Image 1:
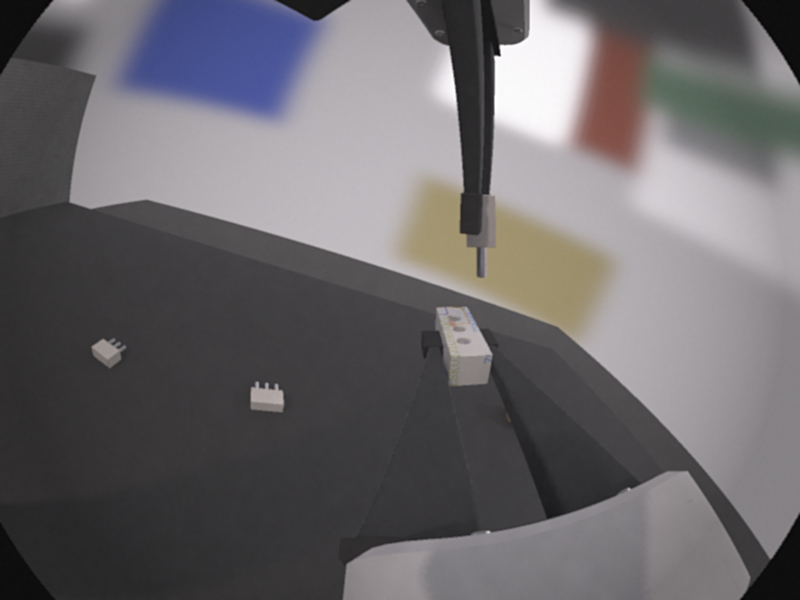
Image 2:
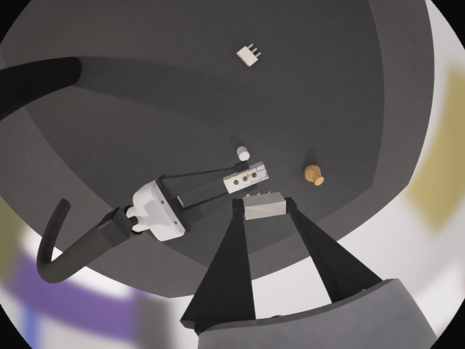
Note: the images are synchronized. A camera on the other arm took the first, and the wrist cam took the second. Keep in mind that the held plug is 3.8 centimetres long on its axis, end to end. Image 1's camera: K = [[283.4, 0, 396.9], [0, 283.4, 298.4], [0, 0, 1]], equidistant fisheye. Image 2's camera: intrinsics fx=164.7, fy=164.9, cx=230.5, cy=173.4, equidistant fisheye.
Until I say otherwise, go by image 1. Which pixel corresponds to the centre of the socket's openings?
[458, 328]
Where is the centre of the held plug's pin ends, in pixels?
[481, 269]
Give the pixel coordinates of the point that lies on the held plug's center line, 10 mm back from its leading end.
[481, 250]
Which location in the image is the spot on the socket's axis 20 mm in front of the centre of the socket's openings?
[461, 291]
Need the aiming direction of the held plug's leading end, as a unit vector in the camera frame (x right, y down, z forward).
[0.09, 0.93, 0.34]
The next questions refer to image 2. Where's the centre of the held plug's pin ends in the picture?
[259, 194]
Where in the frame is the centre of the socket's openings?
[245, 179]
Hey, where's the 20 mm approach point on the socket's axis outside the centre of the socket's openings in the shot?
[246, 185]
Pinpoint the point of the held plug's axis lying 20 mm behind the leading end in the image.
[262, 202]
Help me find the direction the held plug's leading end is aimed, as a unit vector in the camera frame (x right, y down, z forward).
[0.00, -0.26, 0.97]
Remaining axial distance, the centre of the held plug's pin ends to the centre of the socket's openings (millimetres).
28.4 mm
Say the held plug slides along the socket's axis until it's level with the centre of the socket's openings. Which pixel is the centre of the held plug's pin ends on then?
[255, 184]
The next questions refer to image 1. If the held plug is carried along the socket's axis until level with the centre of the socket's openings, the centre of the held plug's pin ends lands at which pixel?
[476, 320]
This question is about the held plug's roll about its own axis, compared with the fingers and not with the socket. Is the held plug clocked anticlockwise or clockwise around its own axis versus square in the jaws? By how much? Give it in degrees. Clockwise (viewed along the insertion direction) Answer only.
7° anticlockwise
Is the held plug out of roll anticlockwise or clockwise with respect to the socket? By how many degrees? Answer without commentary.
16° clockwise
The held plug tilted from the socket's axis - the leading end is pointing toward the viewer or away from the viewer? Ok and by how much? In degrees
0°
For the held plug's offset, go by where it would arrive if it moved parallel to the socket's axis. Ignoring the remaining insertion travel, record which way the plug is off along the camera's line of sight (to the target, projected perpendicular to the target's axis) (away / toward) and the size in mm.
Away, 11.7 mm
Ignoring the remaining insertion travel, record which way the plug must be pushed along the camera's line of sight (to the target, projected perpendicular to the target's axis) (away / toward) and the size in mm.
Toward, 11.7 mm
